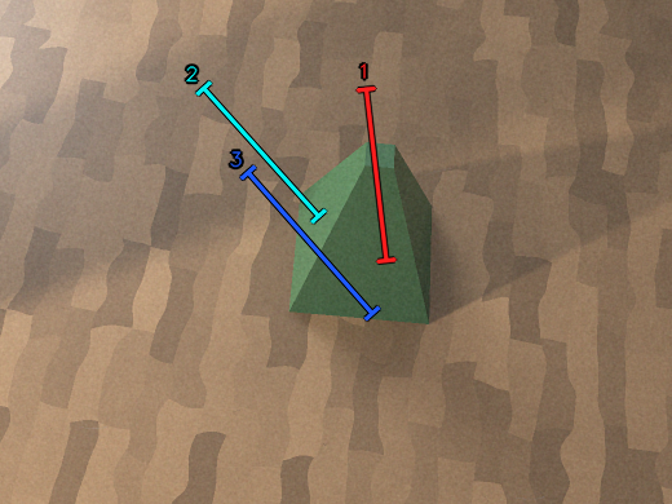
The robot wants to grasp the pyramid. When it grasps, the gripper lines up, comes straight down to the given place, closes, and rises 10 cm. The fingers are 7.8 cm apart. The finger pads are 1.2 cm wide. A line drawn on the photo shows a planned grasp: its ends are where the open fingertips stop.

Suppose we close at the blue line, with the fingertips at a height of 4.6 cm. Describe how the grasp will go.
The fingers miss it, and close on air.
